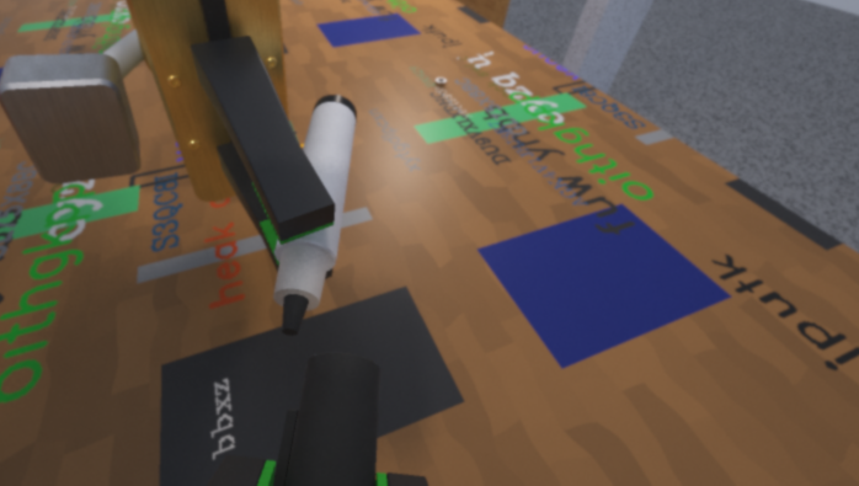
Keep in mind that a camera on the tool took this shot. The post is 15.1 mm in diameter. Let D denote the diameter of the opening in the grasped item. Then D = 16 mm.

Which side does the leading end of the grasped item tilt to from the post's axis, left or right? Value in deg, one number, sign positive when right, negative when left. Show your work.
Leading end at (343, 366)
20 mm back along its center line: (333, 459)
If it were straight, that would be at (334, 459)
The difference has a component of 1.1 px left
At about 4.43 px/mm, that's 1.1 / 4.43 = 0.2 mm
Its rear end leans asin(0.2 / 20) = 1° that way, so its leading end points right
=> 1
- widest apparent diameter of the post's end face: 16 px
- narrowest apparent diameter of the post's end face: 7 px
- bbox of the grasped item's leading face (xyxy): [307, 351, 380, 379]
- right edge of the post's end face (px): (297, 333)
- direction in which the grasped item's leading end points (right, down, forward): [0.10, -0.72, 0.69]
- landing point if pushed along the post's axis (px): (346, 337)
